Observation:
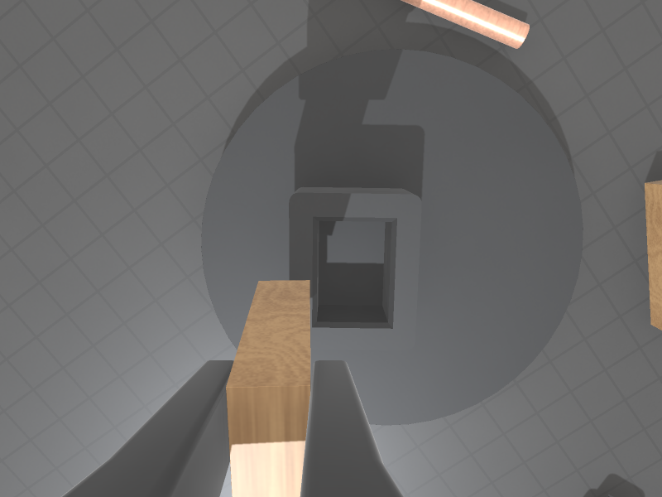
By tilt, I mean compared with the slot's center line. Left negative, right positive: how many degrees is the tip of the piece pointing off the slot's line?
-3°
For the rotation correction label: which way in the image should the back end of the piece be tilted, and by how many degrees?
Left, 3°
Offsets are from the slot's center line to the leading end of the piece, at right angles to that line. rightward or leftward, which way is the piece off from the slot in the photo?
leftward
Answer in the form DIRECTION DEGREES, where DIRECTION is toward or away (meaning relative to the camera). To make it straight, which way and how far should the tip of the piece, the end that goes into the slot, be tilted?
away 4
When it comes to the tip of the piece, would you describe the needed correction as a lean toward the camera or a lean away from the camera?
Away
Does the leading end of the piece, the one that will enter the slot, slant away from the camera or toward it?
toward
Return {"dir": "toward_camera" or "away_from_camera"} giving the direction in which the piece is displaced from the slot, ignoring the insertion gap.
{"dir": "away_from_camera"}
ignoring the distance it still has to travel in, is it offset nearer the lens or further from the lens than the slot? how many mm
further from the lens, 10 mm
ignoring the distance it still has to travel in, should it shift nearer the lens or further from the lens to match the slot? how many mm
nearer the lens, 10 mm
